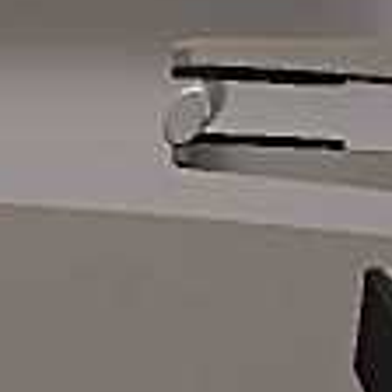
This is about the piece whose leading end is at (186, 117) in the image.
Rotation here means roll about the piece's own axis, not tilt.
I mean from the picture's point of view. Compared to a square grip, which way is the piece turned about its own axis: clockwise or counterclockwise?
clockwise
